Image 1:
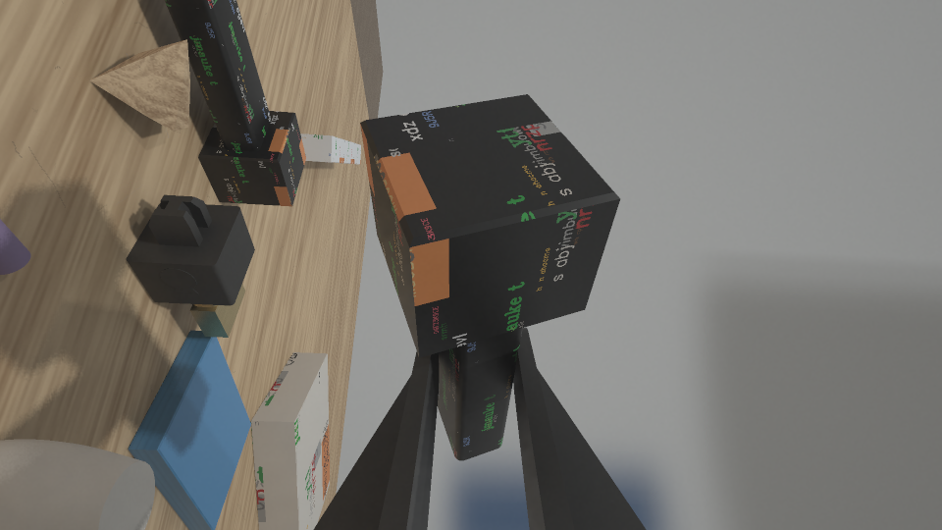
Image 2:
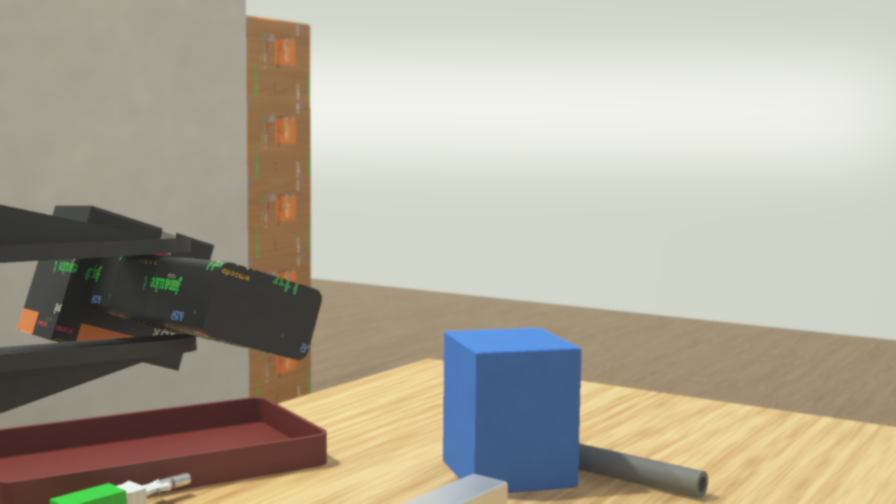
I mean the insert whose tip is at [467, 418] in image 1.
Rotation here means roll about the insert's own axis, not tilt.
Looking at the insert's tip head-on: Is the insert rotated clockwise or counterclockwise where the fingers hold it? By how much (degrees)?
clockwise, 20°
